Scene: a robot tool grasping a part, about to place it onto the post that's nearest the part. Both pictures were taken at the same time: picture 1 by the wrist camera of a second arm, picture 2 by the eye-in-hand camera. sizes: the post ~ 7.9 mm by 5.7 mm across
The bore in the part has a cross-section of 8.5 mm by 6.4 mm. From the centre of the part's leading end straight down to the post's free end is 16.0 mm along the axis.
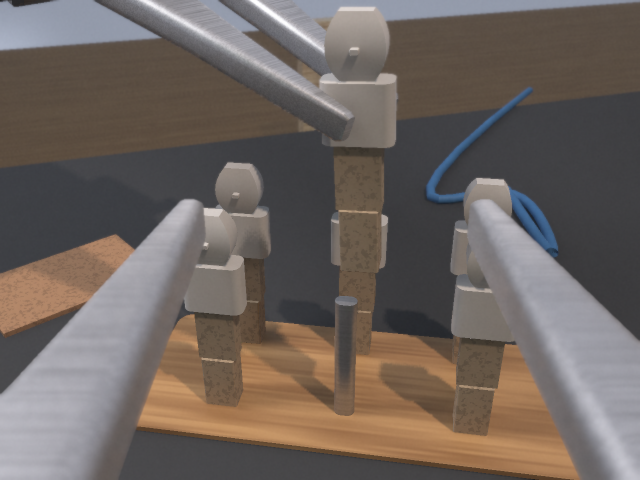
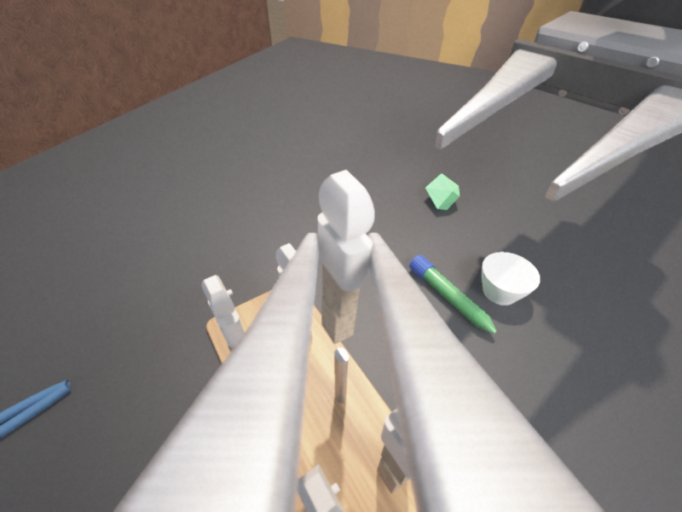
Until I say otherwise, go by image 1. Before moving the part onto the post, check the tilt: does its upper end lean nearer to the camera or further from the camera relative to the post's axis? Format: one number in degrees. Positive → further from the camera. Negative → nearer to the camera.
-1
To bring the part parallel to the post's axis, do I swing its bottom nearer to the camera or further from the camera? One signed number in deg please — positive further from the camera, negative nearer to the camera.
-1
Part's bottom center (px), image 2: x=337, y=329
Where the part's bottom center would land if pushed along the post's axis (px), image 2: x=337, y=346
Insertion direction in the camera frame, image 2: [0.01, 0.69, 0.73]
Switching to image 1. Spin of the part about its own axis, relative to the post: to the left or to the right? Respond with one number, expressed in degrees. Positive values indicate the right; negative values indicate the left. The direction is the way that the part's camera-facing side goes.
-2
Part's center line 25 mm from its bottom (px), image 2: x=339, y=297
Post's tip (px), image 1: x=346, y=300
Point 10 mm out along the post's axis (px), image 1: x=346, y=276
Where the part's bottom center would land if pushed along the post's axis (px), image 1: x=359, y=303
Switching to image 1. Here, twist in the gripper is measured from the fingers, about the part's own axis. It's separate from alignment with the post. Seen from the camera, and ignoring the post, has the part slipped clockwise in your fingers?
No
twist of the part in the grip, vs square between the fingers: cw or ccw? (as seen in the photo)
ccw
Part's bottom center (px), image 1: x=361, y=264
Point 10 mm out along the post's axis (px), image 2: x=341, y=344
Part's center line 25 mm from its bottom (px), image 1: x=360, y=197
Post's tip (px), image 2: x=341, y=355
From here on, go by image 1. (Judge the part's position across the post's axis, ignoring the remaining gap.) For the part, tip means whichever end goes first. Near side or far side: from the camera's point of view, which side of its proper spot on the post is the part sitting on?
Near side
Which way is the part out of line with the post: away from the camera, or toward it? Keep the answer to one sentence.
It is out of line toward the camera.
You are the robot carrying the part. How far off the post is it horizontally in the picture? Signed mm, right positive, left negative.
+5 mm
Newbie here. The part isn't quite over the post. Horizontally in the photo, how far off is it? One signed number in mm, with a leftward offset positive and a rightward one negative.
-5 mm
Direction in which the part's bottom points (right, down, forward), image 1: [0.05, 0.86, 0.51]
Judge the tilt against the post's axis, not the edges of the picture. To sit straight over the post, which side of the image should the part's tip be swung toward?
Left
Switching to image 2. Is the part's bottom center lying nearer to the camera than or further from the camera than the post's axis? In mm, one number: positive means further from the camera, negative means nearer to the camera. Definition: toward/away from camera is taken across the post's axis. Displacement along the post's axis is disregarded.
5
